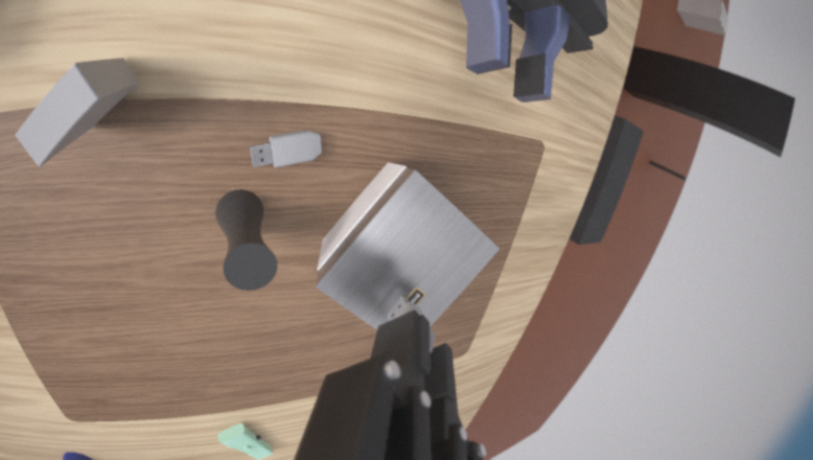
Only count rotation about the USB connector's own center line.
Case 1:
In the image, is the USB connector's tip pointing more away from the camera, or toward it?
away
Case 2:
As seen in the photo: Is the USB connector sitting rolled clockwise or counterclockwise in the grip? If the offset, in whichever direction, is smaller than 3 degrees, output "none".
counterclockwise
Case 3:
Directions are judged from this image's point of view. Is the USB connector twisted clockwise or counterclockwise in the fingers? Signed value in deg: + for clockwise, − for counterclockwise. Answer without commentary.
-19
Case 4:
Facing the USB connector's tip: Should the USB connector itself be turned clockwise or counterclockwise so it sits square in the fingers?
counterclockwise
